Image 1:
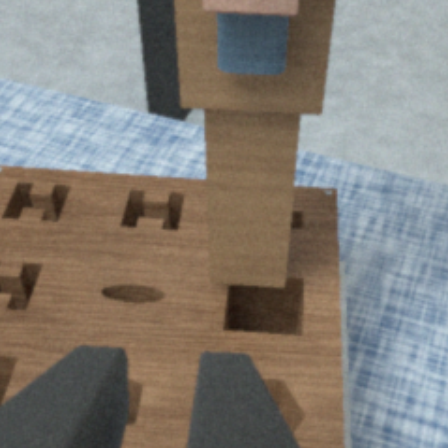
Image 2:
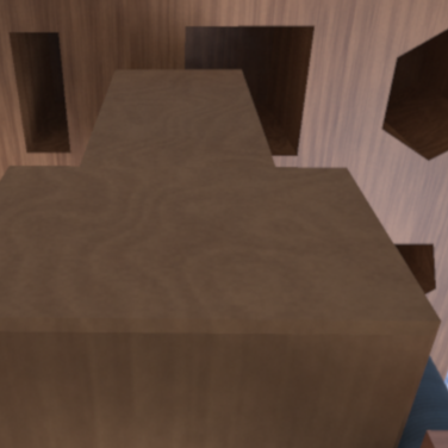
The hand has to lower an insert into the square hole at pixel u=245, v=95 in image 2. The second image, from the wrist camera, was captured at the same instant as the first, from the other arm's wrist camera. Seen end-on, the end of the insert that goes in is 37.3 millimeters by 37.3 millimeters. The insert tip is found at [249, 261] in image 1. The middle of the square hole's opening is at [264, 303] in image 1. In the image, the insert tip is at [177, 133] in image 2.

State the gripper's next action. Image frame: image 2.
Swing the insert's back end 2° to the right, pivoting on its leading end. Shift the insert 23.3 mm to the right and 2.2 mm toward the viewer. Then slide it straight in.
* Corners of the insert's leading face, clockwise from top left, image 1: [218, 236], [284, 240], [282, 287], [212, 283]
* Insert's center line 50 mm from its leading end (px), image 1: [252, 180]
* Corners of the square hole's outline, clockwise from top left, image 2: [185, 26], [314, 25], [297, 155], [183, 156]
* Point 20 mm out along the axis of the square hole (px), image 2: [253, 112]
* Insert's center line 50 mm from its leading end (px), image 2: [177, 196]
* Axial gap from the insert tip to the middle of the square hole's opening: 7.4 mm
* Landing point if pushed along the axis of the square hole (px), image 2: [177, 126]
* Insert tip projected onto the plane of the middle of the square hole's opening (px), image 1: [249, 271]
